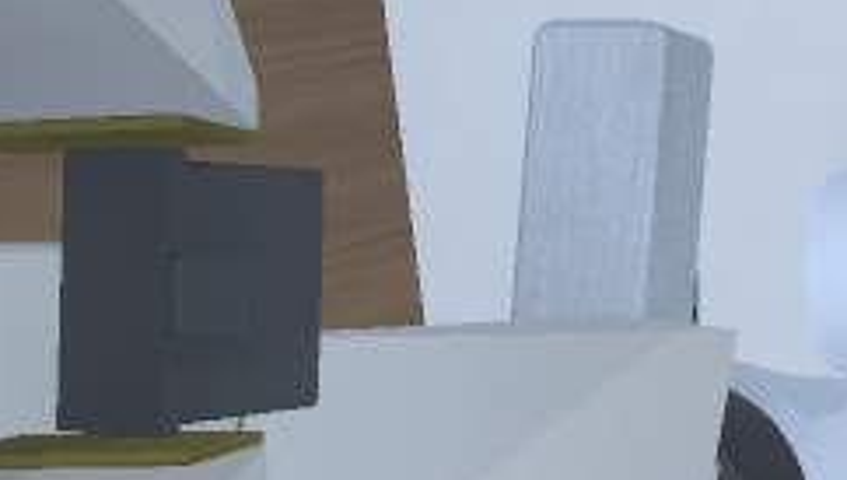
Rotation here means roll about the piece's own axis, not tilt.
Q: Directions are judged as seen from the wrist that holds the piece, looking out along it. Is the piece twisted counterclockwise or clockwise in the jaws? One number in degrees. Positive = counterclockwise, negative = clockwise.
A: -4.0

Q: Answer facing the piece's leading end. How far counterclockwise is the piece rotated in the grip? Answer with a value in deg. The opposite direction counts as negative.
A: 4.0

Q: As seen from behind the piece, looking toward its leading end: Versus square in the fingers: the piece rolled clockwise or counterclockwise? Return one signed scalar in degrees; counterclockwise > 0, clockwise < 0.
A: -4.0

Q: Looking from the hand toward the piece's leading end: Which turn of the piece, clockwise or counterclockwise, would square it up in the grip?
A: Counterclockwise
